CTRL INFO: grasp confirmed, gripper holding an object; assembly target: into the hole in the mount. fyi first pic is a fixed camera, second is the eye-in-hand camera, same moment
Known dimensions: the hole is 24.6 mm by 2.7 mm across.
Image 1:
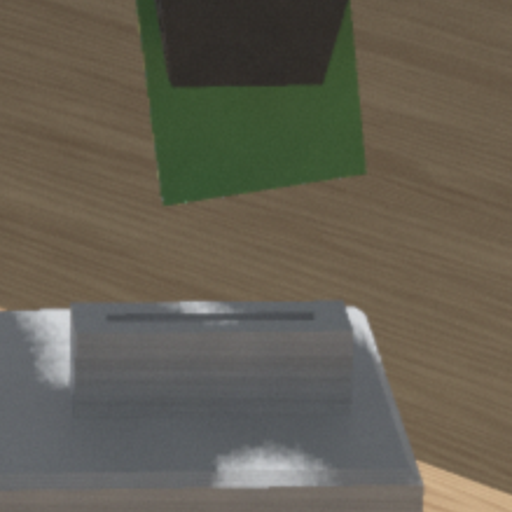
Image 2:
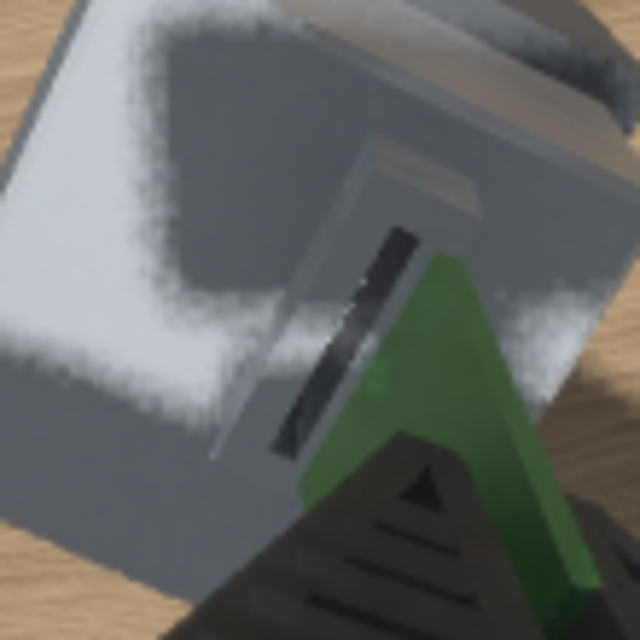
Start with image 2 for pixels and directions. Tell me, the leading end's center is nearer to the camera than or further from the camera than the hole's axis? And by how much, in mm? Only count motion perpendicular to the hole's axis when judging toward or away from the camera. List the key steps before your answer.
Image 2: leading end at (374, 375), hole at (342, 348)
Image 1: leading end at (263, 186), hole at (211, 317)
Let g be the gap along the axis, d the offset away from image 2's camera, and s the offset to the right in image 2
s ≈ 2.6 mm
In image 2 it looks 2.0 mm out along the axis: 0.43 g + 0.9 d - 0.02 s = 2.0
In image 1 it looks 15.3 mm out along the axis: 0.94 g - 0.18 d - 0.28 s = 15.3
Solving: g = 16.0 mm, d = -5.4 mm
Answer: Nearer, 5.4 mm
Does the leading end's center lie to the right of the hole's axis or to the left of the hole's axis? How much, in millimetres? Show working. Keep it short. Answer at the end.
Leading end at (374, 375), hole at (342, 348)
Gap along the axis ≈ 16.0 mm
Pushed straight in, it lands at (371, 293)
Its miss has a component of 29.7 px to the right
Scale that way ≈ 11.47 px/mm
Offset = 29.7 / 11.47 = 2.6 mm
Answer: Right, 2.6 mm
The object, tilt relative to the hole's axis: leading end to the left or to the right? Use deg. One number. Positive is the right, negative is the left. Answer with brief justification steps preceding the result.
Leading end at (374, 375)
10 mm back along its center line: (403, 466)
If it were straight, that would be at (377, 439)
The difference has a component of 26.0 px to the right
At about 14.42 px/mm, that's 26.0 / 14.42 = 1.8 mm
Its tail end leans asin(1.8 / 10) = 10° that way, so its leading end points to the left
Answer: -10
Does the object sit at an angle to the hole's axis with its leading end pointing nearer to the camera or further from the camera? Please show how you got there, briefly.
Leading end at (374, 375)
10 mm back along its center line: (403, 466)
If it were straight, that would be at (377, 439)
The difference has a component of 31.5 px further from the camera
At about 12.36 px/mm, that's 31.5 / 12.36 = 2.5 mm
Its tail end leans asin(2.5 / 10) = 14° that way, so its leading end points nearer to the camera
Answer: Nearer
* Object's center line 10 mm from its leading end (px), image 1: (255, 115)
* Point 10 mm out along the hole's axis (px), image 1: (213, 236)
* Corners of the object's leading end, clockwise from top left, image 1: (160, 197), (363, 165), (366, 175), (163, 207)
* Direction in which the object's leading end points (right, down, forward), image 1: [0.07, 0.78, 0.63]
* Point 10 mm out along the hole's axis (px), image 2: (341, 400)
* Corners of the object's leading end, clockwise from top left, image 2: (435, 249), (460, 256), (320, 485), (297, 480)
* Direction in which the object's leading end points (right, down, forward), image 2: [-0.18, -0.46, 0.87]
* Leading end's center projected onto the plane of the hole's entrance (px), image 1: (260, 316)
